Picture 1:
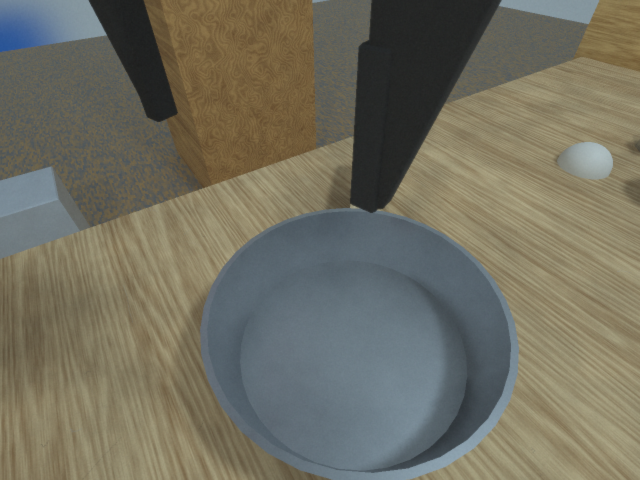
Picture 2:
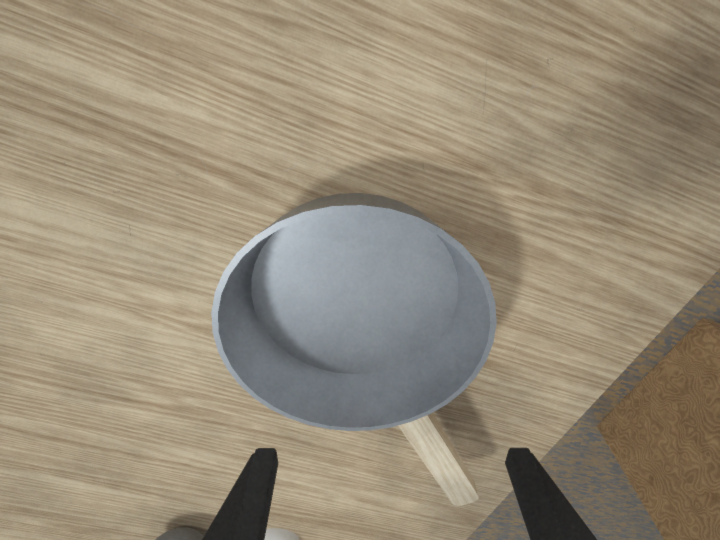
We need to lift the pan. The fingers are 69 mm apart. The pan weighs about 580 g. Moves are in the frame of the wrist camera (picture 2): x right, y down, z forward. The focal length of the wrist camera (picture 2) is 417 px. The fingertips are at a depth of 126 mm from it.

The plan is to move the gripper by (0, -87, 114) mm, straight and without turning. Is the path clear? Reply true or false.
false
